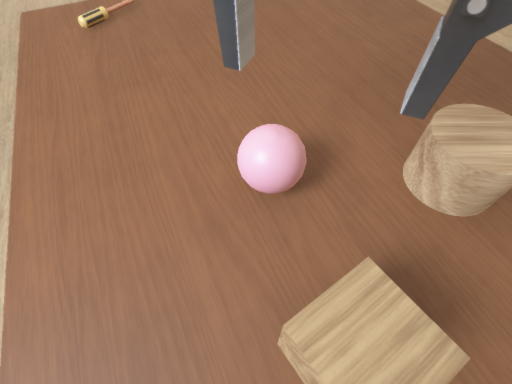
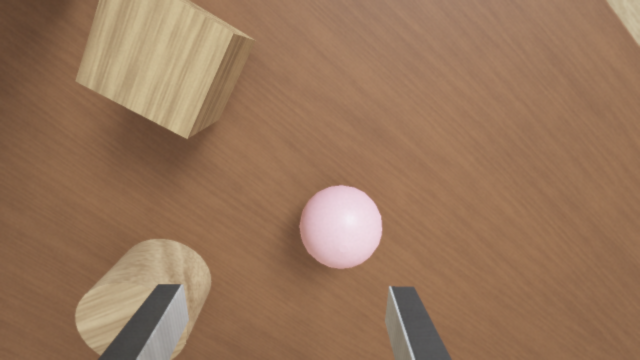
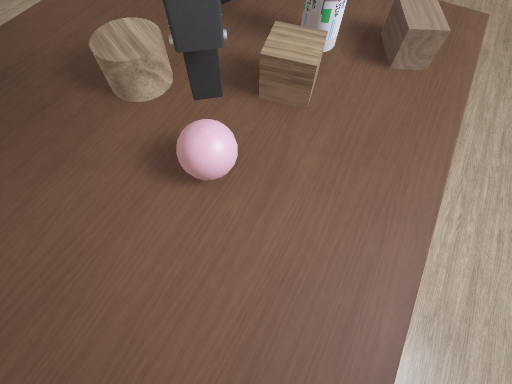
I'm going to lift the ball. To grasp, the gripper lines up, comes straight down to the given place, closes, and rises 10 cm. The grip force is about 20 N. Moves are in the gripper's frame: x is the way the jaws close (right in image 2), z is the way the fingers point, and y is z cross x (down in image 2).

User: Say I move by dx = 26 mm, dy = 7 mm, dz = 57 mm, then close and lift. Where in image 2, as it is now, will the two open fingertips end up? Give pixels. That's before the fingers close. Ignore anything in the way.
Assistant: (273, 239) and (410, 241)

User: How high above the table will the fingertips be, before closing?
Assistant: 44 mm

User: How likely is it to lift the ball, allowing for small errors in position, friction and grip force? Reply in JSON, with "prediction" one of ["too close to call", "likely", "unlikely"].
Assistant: {"prediction": "unlikely"}
